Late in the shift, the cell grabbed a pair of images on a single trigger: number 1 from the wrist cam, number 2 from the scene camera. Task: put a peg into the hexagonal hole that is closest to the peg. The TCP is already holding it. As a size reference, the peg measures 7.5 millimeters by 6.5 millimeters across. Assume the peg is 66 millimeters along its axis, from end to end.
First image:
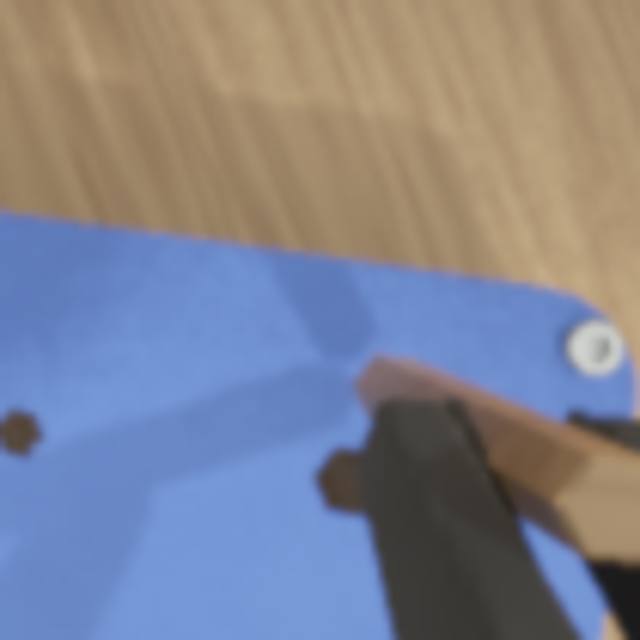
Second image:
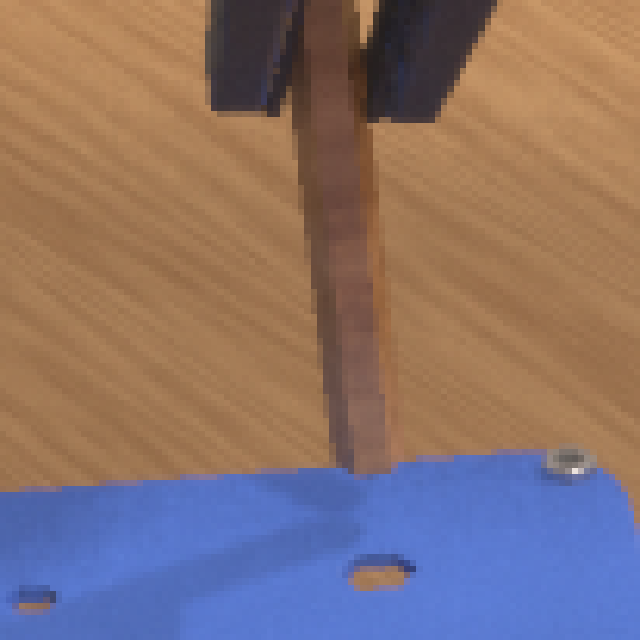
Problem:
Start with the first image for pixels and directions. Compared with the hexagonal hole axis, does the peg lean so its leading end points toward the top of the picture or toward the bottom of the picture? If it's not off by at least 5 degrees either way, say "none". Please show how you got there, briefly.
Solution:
Leading end at [388, 388]
50 mm back along its center line: [542, 469]
If it were straight, that would be at [567, 451]
The difference has a component of 18.5 px toward the bottom of the picture
At about 14.15 px/mm, that's 18.5 / 14.15 = 1.3 mm
Its tail end leans asin(1.3 / 50) = 1° that way, so its leading end points toward the top of the picture
So: none

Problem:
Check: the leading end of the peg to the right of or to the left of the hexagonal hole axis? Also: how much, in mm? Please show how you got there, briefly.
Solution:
Leading end at [388, 388], hexagonal hole at [350, 481]
Gap along the axis ≈ 6.8 mm
Pushed straight in, it lands at [371, 382]
Its miss has a component of 20.2 px to the right
Scale that way ≈ 9.85 px/mm
Offset = 20.2 / 9.85 = 2.1 mm
So: right, 2.1 mm

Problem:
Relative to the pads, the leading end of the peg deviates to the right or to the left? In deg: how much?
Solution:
right, 10 degrees

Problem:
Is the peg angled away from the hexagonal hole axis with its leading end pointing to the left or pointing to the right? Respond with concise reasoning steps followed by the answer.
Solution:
Leading end at [388, 388]
50 mm back along its center line: [542, 469]
If it were straight, that would be at [567, 451]
The difference has a component of 24.8 px to the left
At about 14.44 px/mm, that's 24.8 / 14.44 = 1.7 mm
Its tail end leans asin(1.7 / 50) = 2° that way, so its leading end points to the right
So: right

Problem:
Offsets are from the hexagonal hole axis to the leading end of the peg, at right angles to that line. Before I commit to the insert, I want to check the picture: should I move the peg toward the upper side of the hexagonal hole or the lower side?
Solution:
Move it toward the lower side in the picture.

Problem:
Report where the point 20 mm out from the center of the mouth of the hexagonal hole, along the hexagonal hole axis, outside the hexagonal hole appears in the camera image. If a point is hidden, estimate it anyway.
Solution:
[401, 513]

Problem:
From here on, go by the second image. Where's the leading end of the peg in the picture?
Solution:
[369, 461]

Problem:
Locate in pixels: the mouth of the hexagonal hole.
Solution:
[377, 570]

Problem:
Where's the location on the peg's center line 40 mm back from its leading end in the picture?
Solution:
[329, 107]

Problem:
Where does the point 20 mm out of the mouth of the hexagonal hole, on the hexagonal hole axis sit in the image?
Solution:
[363, 397]

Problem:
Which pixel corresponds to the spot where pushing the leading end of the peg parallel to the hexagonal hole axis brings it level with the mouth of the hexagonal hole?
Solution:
[374, 518]
